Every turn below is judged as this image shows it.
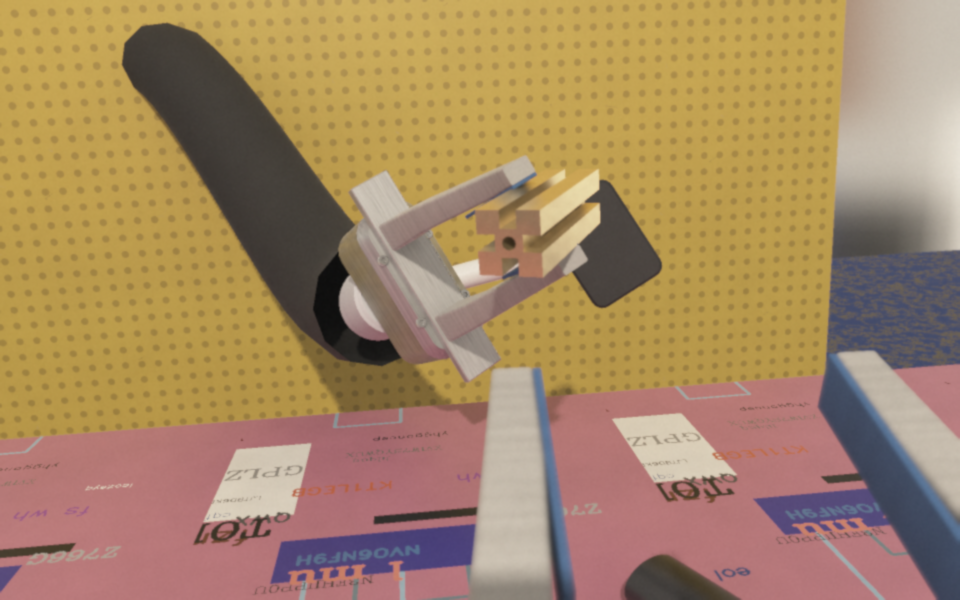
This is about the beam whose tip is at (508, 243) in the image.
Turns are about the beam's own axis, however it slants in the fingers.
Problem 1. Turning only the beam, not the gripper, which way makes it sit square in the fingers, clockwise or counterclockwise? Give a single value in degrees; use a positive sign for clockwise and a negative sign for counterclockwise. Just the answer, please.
-29
